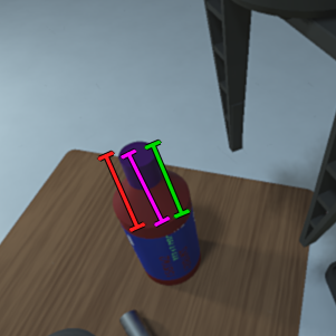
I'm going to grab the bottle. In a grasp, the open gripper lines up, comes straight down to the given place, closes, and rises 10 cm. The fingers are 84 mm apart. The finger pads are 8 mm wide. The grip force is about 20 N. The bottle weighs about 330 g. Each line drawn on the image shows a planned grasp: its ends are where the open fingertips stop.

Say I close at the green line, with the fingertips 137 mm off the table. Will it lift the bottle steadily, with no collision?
No.
